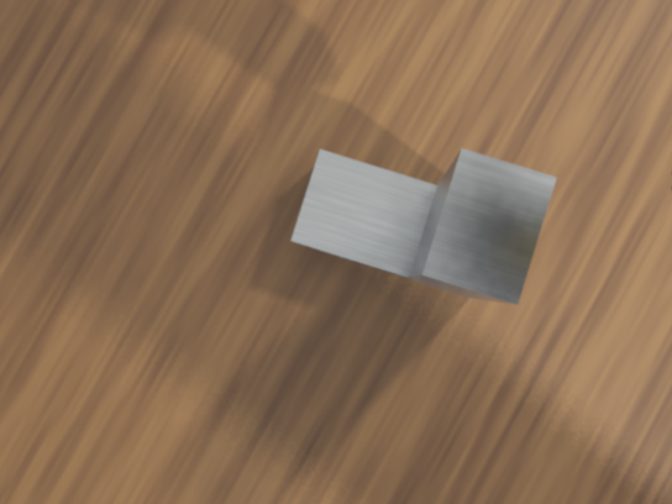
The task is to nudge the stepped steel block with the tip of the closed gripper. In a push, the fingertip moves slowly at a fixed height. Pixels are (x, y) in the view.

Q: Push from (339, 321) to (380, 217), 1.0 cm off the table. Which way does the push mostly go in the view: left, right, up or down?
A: up

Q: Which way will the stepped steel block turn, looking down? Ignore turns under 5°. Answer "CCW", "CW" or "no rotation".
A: CW
